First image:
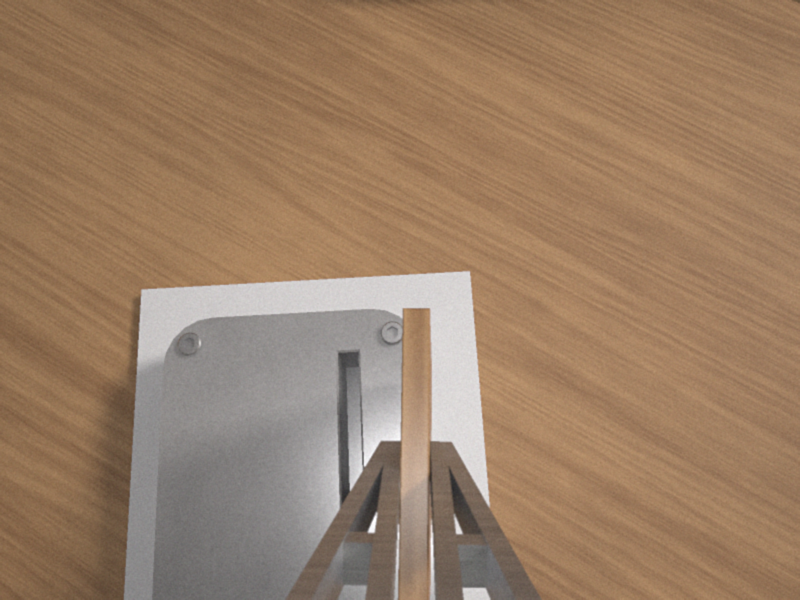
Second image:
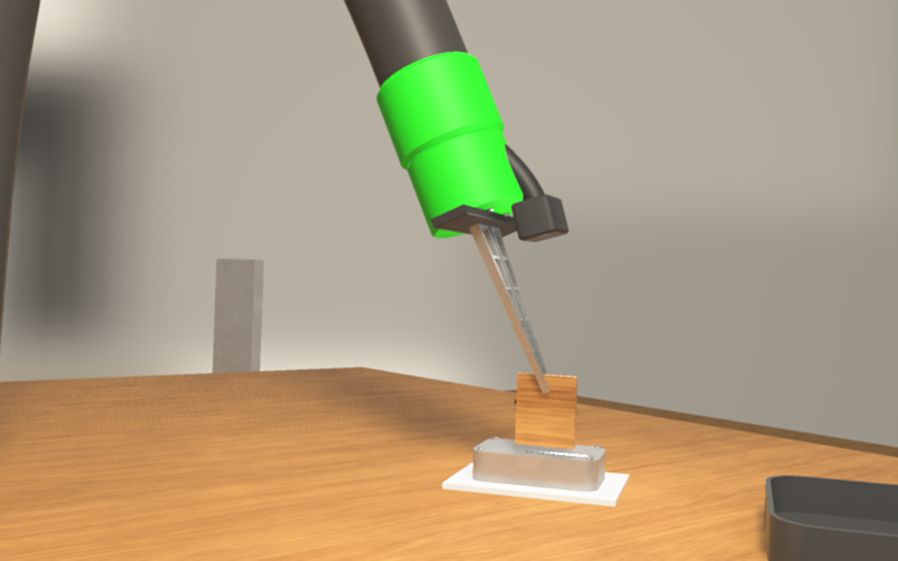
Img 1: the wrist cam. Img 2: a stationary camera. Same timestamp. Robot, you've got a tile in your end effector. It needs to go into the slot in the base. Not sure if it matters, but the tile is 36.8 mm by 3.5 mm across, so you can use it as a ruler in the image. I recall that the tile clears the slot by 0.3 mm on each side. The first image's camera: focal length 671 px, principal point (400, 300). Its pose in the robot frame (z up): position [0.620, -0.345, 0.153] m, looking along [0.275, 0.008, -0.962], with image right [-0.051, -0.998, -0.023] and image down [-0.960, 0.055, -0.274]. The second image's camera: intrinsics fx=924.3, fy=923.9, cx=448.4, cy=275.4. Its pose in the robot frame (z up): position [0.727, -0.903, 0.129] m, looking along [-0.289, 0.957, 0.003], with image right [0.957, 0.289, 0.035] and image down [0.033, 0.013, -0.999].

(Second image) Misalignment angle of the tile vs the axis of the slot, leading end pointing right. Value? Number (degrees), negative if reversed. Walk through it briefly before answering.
Leading end at (544, 446)
30 mm back along its center line: (546, 396)
If it were straight, that would be at (546, 397)
The difference has a component of 0.2 px right
At about 1.65 px/mm, that's 0.2 / 1.65 = 0.1 mm
Its tail end leans asin(0.1 / 30) = 0° that way
Answer: 0

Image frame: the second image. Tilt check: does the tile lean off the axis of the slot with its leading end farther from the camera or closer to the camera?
closer

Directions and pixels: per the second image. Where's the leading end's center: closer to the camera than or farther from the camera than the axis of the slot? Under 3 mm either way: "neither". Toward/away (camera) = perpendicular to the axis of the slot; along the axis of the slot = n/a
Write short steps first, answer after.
Leading end at (544, 446), slot at (556, 453)
Gap along the axis ≈ 6.4 mm
Pushed straight in, it lands at (544, 456)
Its miss has a component of 3.7 px closer to the camera
Scale that way ≈ 0.3 px/mm
Offset = 3.7 / 0.3 = 12.3 mm
Answer: closer

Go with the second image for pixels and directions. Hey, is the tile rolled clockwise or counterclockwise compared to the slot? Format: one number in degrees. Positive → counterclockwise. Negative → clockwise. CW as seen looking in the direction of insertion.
-4

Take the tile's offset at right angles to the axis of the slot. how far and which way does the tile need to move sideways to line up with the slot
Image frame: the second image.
7.1 mm right
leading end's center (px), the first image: (421, 469)
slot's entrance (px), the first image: (350, 447)
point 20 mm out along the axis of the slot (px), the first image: (339, 440)
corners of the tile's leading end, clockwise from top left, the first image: (413, 367), (432, 367), (431, 579), (411, 579)
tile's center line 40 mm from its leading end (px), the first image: (415, 460)
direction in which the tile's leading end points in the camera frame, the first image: [0.05, 0.27, 0.96]
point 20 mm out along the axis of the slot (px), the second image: (557, 421)
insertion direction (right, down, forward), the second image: [-0.03, 1.00, 0.00]
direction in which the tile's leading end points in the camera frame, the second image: [-0.04, 1.00, -0.03]
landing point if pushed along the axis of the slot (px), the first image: (421, 470)
